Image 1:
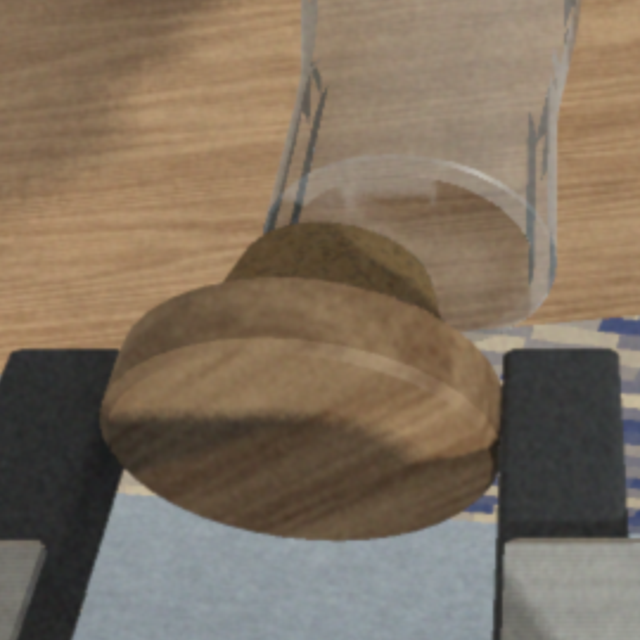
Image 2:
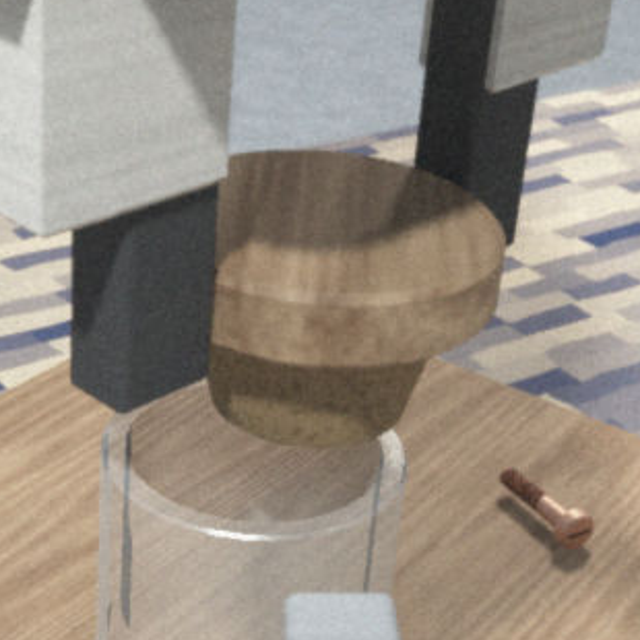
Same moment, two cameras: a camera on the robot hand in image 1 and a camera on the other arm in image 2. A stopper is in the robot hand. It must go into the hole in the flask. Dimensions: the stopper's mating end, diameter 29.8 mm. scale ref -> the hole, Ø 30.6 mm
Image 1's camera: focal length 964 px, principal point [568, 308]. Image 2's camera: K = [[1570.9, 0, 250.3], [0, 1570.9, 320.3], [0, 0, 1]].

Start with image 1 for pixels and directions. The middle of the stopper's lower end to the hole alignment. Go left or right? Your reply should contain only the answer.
right
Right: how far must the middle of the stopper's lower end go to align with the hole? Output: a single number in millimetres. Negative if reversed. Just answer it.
+8.5
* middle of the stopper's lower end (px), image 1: [337, 287]
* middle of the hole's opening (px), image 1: [411, 264]
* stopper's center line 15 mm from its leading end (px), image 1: [318, 390]
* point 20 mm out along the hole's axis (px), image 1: [395, 399]
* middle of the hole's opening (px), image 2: [254, 447]
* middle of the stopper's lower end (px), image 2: [307, 396]
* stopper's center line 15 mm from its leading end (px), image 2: [317, 285]
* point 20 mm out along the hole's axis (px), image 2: [266, 296]
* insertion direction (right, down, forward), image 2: [-0.06, 0.88, 0.47]
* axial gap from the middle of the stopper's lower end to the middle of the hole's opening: 3.7 mm
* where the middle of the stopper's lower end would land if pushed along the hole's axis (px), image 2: [304, 422]
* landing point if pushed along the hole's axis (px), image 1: [341, 264]
